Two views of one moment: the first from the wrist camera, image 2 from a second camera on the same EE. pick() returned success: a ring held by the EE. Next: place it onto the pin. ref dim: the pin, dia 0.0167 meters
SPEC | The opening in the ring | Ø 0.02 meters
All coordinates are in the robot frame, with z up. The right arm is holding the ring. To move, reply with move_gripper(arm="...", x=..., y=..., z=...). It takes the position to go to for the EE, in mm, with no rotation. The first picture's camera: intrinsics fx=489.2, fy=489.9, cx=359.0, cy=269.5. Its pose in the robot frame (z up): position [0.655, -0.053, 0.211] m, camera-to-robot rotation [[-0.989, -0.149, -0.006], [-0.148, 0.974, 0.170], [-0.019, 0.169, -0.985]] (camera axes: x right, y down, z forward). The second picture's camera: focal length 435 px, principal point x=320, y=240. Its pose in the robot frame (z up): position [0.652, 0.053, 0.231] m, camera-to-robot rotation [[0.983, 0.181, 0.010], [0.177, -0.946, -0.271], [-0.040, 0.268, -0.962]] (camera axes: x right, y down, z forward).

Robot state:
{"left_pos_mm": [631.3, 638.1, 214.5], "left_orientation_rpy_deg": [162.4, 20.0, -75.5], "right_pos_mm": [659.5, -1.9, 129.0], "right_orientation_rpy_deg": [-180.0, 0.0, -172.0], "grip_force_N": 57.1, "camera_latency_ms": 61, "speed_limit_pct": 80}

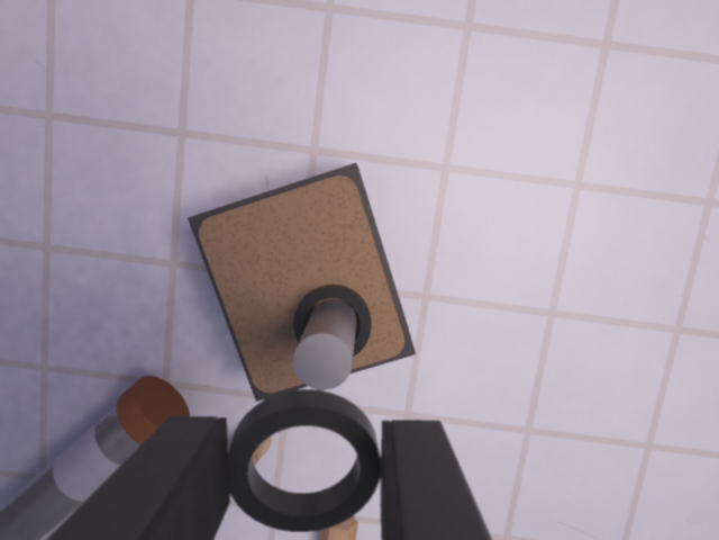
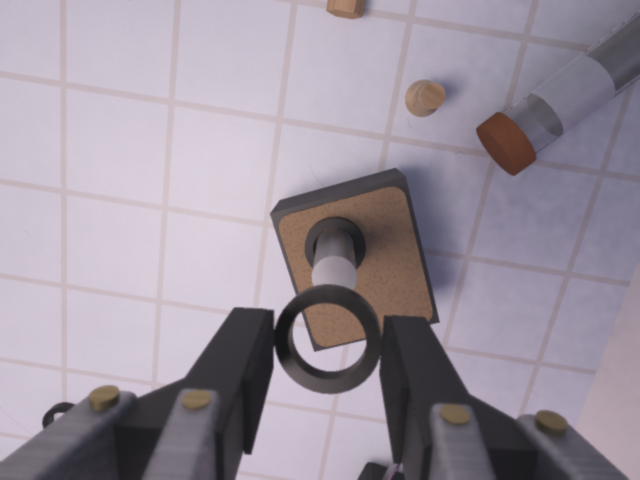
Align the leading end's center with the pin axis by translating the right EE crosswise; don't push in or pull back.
move_gripper(arm="right", x=660.5, y=-2.5, z=129.0)

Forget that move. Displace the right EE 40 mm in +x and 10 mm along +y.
move_gripper(arm="right", x=699.5, y=8.1, z=129.0)
